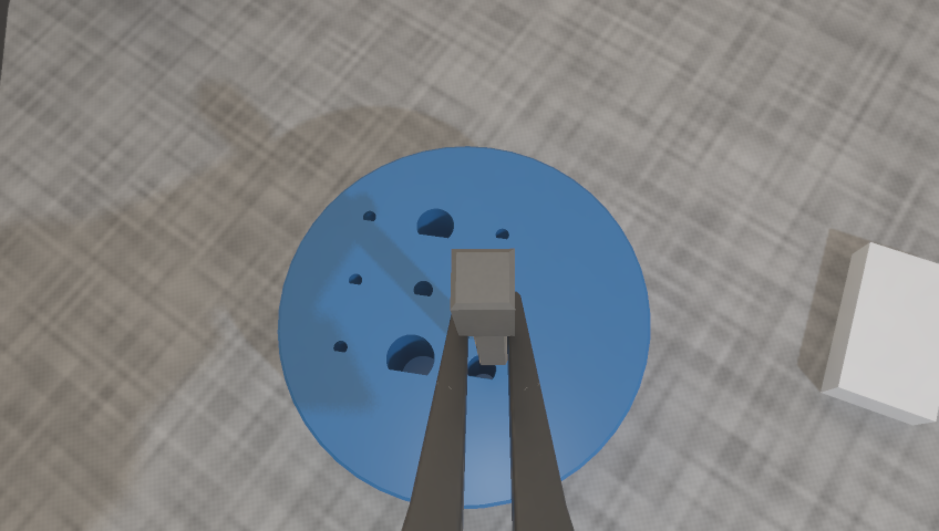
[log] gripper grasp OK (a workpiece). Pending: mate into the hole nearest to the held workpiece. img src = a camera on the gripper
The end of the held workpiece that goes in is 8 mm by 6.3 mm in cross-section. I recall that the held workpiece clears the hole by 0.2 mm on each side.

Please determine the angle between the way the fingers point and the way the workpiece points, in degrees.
60°

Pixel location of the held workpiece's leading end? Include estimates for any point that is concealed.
(493, 357)

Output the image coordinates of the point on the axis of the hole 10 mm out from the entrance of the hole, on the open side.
(480, 362)

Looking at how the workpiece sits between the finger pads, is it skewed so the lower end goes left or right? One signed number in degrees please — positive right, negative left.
2

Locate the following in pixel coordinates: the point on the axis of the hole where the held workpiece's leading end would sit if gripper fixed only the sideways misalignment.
(480, 361)

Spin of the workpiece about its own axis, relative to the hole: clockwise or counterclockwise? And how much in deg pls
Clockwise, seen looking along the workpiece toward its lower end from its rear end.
counterclockwise, 8°

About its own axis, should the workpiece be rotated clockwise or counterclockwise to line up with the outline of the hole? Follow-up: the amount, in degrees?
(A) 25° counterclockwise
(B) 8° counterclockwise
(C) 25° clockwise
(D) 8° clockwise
D

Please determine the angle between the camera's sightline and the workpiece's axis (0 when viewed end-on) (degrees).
11°

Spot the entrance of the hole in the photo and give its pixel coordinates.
(481, 369)

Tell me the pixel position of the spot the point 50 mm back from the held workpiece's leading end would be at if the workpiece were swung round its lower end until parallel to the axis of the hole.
(492, 312)

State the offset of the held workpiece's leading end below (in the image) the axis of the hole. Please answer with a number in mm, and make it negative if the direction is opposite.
-1

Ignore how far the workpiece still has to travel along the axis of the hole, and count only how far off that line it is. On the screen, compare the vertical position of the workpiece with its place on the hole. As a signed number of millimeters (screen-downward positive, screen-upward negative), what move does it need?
+1 mm

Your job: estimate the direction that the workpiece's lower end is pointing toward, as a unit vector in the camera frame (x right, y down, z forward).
[0.06, 0.32, 0.95]

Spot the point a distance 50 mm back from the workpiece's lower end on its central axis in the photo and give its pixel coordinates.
(487, 311)

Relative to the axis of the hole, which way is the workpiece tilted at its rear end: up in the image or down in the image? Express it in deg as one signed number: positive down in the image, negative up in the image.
0

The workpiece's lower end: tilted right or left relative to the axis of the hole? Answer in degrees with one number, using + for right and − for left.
1

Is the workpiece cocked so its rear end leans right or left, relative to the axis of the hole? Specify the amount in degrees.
left, 1°

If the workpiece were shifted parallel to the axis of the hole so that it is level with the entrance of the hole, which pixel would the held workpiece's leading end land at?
(493, 364)

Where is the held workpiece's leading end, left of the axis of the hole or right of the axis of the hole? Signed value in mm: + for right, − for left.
4

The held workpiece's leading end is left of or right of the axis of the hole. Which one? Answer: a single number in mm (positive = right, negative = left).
4

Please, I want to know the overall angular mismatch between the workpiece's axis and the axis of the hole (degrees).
1°

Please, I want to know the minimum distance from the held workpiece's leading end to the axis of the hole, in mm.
4 mm
